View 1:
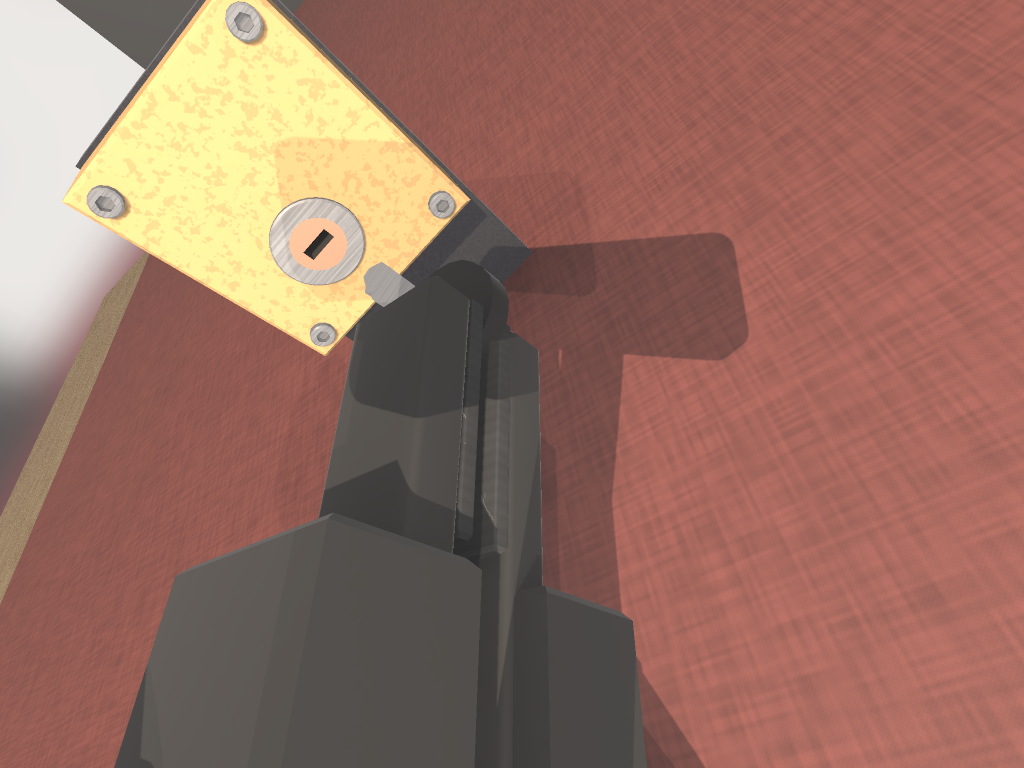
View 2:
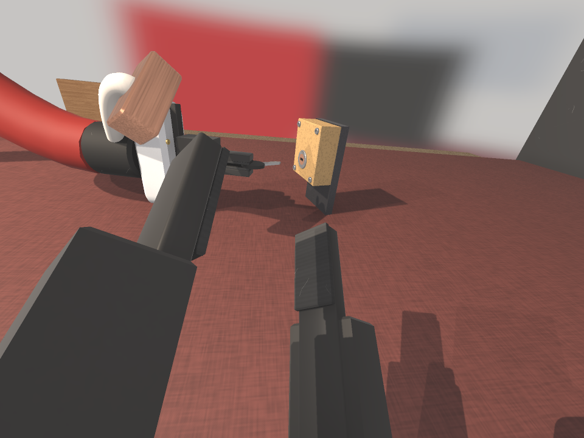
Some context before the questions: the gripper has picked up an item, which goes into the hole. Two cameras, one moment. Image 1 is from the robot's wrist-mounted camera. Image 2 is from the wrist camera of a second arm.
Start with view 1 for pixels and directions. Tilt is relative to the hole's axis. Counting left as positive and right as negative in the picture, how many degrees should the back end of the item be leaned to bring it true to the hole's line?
10.2°
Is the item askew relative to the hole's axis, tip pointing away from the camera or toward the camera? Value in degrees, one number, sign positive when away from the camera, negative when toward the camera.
8.1
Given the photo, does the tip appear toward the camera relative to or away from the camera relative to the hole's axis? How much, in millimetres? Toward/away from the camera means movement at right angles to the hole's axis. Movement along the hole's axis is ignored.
toward, 5 mm
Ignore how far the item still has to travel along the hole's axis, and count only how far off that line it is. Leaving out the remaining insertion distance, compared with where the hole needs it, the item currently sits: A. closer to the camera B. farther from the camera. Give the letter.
A
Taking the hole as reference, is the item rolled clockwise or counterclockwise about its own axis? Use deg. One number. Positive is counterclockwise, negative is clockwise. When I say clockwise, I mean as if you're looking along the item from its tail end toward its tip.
2.4
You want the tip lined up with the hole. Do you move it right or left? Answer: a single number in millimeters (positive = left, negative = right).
8
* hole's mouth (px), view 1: (318, 244)
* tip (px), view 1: (370, 275)
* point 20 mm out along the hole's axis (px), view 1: (330, 284)
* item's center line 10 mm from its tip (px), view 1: (388, 290)
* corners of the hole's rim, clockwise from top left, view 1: (323, 228), (334, 236), (313, 260), (303, 252)
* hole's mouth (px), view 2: (301, 159)
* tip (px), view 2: (280, 162)
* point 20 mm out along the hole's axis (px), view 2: (285, 159)
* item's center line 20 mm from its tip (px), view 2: (264, 163)
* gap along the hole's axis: 30 mm
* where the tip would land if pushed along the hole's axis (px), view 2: (304, 162)
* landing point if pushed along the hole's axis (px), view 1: (346, 216)
